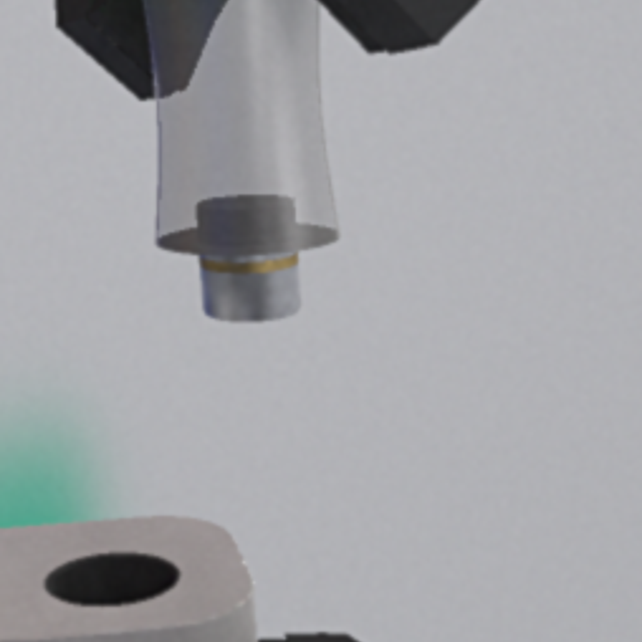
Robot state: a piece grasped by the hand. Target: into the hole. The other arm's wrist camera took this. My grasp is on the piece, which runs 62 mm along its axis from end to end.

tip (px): (251, 310)
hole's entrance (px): (112, 577)
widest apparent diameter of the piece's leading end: 95 px
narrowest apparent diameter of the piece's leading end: 23 px
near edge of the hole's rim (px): (108, 604)
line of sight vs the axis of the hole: 70.2°
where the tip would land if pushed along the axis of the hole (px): (266, 523)
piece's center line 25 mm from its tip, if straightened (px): (231, 14)

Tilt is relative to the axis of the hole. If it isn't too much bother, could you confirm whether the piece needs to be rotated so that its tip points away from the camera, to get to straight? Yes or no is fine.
No

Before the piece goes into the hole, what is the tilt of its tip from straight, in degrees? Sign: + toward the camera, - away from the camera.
-5.2°

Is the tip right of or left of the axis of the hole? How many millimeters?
right, 12.0 mm

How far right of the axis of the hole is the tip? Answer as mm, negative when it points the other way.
12.0

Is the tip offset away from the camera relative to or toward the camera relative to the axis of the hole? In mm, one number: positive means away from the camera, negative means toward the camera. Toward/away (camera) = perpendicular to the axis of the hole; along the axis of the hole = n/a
9.6
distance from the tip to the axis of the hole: 15.4 mm
